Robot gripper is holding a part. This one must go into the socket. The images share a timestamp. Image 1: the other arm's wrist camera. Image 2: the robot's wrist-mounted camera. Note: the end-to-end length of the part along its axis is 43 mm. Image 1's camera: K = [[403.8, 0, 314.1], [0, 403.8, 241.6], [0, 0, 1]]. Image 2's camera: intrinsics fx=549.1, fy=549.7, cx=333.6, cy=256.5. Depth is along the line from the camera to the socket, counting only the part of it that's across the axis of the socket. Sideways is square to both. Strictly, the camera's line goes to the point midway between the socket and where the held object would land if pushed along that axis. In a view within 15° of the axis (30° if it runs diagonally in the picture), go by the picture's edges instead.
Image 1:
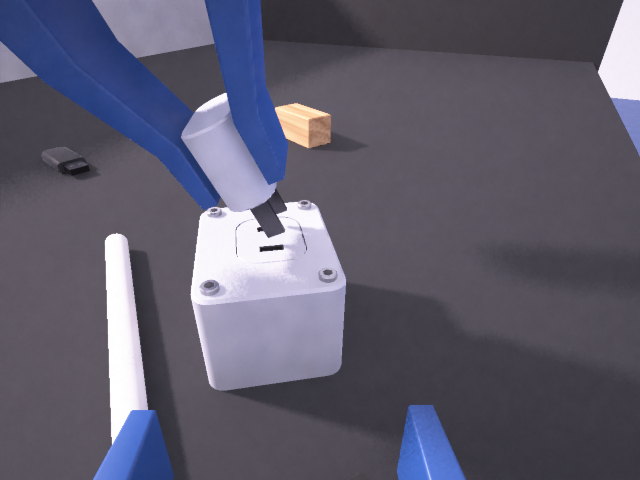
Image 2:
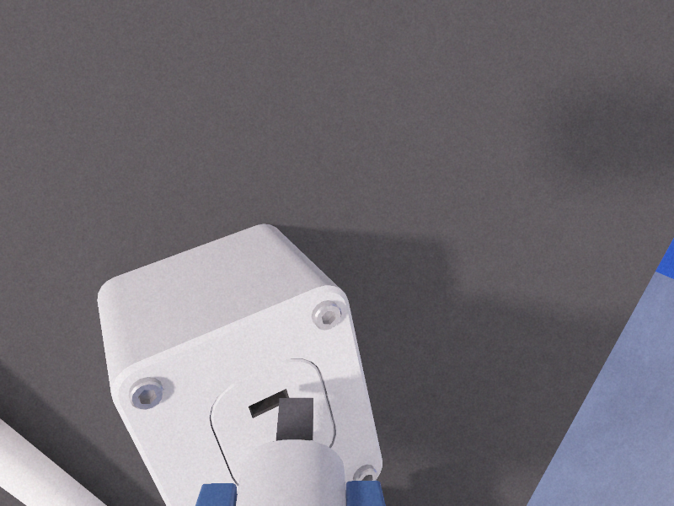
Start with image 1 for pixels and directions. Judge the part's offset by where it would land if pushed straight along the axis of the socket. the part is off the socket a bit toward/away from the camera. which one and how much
away, 2.5 mm
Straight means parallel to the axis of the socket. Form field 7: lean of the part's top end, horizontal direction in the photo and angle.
Left, 24°
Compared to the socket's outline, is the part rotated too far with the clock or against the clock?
with
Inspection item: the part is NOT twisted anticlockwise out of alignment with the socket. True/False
True
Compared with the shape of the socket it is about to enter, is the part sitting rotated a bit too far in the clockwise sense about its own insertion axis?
Yes
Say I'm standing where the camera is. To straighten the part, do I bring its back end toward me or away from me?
Away
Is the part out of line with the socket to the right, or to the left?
right
